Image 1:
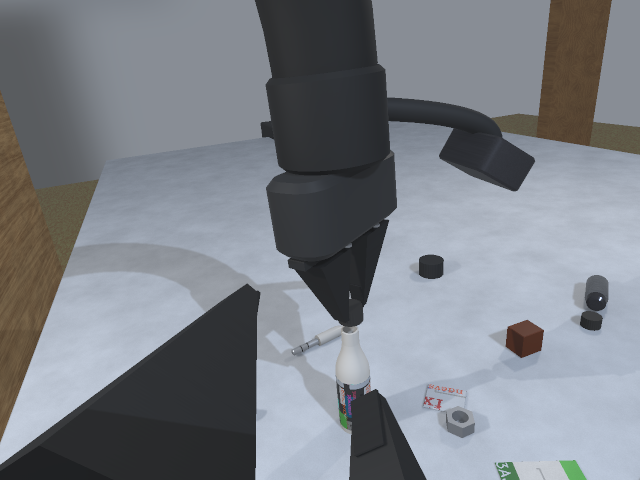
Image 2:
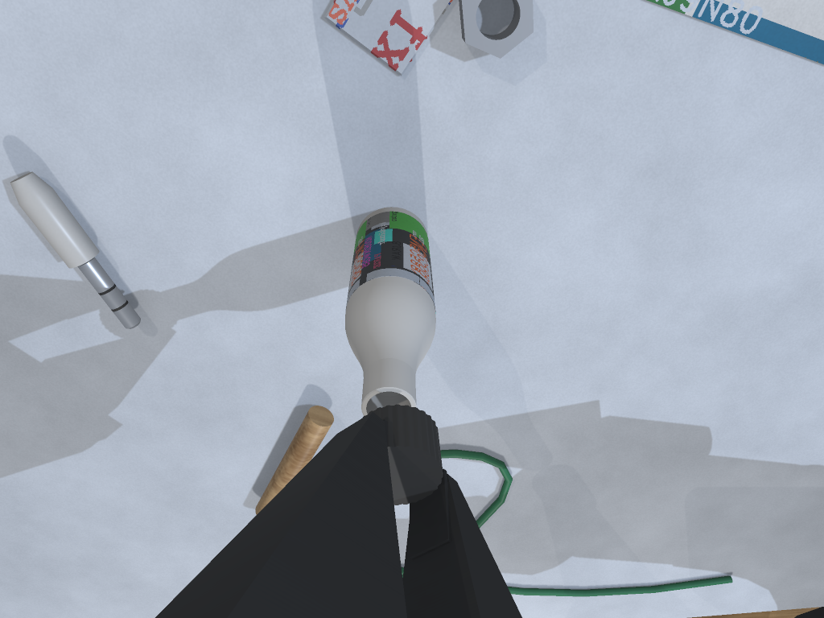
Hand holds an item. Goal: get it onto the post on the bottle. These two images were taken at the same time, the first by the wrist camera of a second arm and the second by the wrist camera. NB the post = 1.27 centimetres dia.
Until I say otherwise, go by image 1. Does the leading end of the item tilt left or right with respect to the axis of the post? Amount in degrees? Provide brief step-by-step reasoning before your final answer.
Leading end at (350, 319)
10 mm back along its center line: (349, 307)
If it were straight, that would be at (349, 307)
The difference has a component of 0.3 px left
At about 1.44 px/mm, that's 0.3 / 1.44 = 0.2 mm
Its rear end leans asin(0.2 / 10) = 1° that way, so its leading end points right
Answer: 1° right

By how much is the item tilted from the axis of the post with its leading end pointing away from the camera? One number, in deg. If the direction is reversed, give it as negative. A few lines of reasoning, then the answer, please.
Leading end at (350, 319)
10 mm back along its center line: (349, 307)
If it were straight, that would be at (349, 307)
The difference has a component of 0.3 px closer to the camera
At about 0.76 px/mm, that's 0.3 / 0.76 = 0.4 mm
Its rear end leans asin(0.4 / 10) = 2° that way, so its leading end points farther from the camera
Answer: 2

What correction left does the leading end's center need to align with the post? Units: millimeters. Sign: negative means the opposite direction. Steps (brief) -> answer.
Leading end at (350, 319), post at (349, 329)
Gap along the axis ≈ 9.1 mm
Pushed straight on, it lands at (351, 330)
Its miss has a component of 1.7 px right
Scale that way ≈ 1.4 px/mm
Offset = 1.7 / 1.4 = 1.2 mm
Answer: 1.2

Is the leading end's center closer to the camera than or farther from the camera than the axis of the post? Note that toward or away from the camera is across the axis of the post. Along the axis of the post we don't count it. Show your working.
Image 1: leading end at (350, 319), post at (349, 329)
Image 2: leading end at (396, 435), post at (388, 408)
Let g be the gap along the axis, d the offset away from image 1's camera, and s the offset to the right in image 1
s ≈ 1.2 mm
In image 1 it looks 6.7 mm out along the axis: 0.83 g + 0.56 d = 6.7
In image 2 it looks 1.7 mm across the axis (right is positive): -0.97 d + 0.24 s = 1.7
Solving: g = 9.1 mm, d = -1.5 mm
Answer: closer
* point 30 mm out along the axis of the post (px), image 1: (347, 292)
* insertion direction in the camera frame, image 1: [0.08, 0.92, 0.39]
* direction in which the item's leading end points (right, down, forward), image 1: [0.11, 0.90, 0.42]
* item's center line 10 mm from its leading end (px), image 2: (397, 472)
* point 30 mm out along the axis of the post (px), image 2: (386, 519)
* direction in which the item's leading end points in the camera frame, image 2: [-0.05, -0.57, 0.82]
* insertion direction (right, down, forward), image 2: [-0.02, -0.54, 0.84]
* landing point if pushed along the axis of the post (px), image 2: (396, 406)

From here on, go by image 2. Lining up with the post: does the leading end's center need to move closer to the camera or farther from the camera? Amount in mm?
0.8 mm farther

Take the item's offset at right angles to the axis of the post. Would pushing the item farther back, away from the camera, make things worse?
No
